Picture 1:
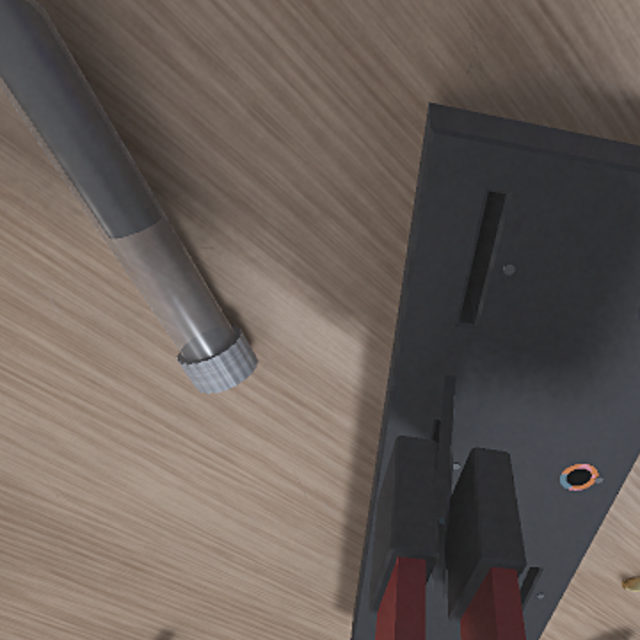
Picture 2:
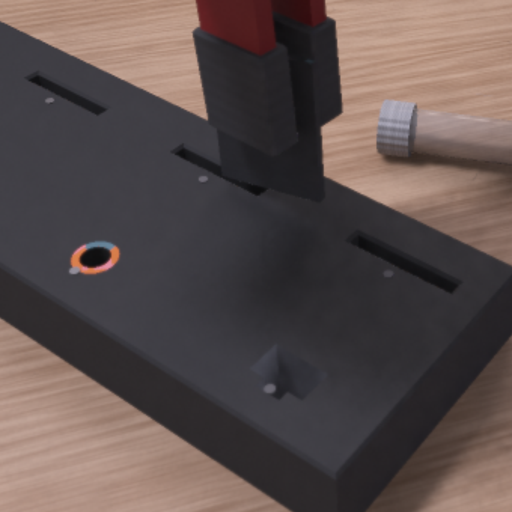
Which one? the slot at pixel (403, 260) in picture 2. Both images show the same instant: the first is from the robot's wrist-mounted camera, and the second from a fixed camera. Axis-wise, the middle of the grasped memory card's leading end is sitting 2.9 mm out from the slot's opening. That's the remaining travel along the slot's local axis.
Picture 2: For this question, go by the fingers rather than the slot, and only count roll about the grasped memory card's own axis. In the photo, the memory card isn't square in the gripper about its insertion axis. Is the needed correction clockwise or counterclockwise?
Clockwise

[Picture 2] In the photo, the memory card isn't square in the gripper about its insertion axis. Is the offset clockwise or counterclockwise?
Counterclockwise

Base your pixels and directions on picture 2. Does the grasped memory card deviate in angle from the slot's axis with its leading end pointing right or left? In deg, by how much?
0.5 degrees right

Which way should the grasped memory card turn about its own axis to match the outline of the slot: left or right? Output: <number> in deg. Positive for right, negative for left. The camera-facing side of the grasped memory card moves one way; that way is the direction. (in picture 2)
-9.6

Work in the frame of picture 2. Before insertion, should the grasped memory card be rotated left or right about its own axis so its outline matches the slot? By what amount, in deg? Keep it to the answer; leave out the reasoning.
9.6 degrees left

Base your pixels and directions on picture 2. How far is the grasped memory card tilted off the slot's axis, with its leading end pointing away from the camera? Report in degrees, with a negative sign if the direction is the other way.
-6.7

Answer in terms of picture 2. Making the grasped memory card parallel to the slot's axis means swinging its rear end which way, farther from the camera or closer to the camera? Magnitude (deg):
6.7 degrees closer

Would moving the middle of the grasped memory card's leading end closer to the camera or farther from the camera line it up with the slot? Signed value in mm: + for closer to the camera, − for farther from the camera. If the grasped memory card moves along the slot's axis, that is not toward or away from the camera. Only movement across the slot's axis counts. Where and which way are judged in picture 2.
21.1

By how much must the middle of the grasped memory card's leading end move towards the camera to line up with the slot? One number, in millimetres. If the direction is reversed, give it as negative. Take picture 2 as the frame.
21.1
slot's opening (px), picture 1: (481, 264)
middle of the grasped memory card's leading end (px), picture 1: (449, 419)
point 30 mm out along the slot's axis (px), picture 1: (501, 365)
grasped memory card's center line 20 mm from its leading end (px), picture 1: (443, 499)
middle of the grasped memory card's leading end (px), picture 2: (273, 187)
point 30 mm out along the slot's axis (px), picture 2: (405, 140)
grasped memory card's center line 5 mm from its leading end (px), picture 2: (271, 167)
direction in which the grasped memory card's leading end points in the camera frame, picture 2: [-0.02, 0.85, 0.53]
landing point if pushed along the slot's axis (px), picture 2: (273, 198)
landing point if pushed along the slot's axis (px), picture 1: (449, 410)

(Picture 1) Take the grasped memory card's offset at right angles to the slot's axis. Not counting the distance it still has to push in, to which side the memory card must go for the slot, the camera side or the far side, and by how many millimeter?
To the camera side, 32.2 mm.
